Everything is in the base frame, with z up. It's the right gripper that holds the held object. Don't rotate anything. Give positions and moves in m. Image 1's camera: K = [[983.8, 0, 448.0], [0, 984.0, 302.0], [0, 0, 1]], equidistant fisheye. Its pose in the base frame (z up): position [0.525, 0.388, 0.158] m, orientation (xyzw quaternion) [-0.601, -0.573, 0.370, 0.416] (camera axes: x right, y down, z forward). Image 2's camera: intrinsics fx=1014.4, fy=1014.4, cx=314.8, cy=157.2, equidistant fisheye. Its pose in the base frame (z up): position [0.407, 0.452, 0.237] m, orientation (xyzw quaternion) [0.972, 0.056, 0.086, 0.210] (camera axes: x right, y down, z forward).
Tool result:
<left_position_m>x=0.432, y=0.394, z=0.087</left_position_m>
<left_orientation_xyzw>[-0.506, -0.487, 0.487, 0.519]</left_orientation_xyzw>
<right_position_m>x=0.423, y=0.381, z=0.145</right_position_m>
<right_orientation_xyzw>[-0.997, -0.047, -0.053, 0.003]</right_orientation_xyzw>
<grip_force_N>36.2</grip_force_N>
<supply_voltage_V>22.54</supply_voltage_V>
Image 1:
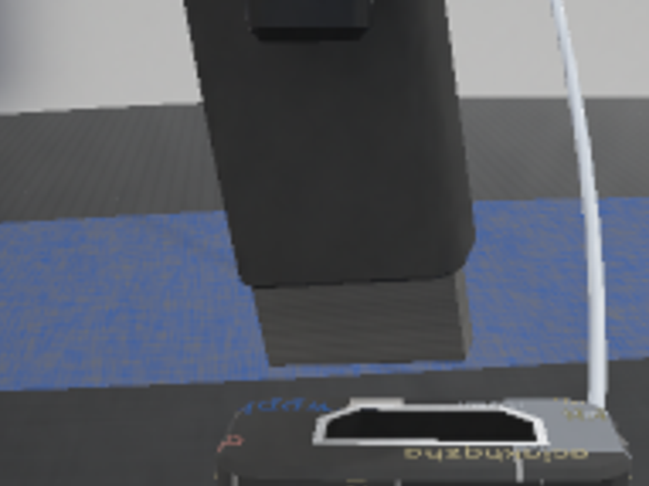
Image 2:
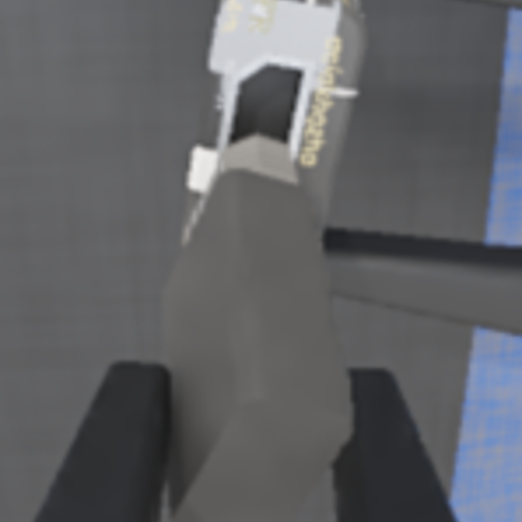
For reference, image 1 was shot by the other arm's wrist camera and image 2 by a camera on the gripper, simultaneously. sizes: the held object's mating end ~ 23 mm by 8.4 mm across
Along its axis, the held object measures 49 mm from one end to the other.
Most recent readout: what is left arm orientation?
[-0.506, -0.487, 0.487, 0.519]

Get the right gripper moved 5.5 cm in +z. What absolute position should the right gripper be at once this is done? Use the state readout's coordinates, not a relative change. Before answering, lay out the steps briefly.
Now at x=0.423, y=0.381, z=0.145
Move by x=0.000, y=0.000, z=0.055
x: 0.423 + 0.000 = 0.423
y: 0.381 + 0.000 = 0.381
z: 0.145 + 0.055 = 0.200
Answer: x=0.423, y=0.381, z=0.200

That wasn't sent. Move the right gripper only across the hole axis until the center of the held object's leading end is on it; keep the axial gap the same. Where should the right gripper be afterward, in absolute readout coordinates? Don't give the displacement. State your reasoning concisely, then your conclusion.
Now at x=0.423, y=0.381, z=0.145
Move by x=0.003, y=0.006, z=0.000
x: 0.423 + 0.003 = 0.426
y: 0.381 + 0.006 = 0.387
z: 0.145 + 0.000 = 0.145
Answer: x=0.426, y=0.387, z=0.145
